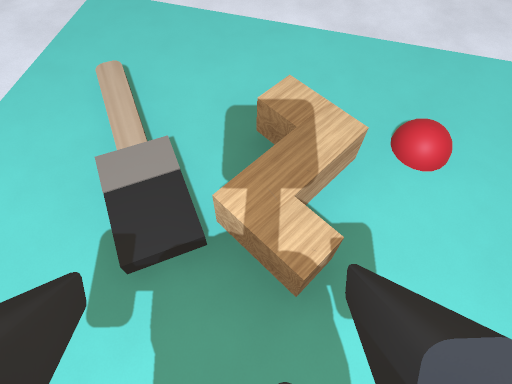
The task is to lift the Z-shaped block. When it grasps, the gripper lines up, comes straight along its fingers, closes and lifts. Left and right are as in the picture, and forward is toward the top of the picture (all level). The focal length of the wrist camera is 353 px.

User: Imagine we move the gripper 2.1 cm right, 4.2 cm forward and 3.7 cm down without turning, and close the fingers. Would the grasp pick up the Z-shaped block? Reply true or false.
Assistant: true
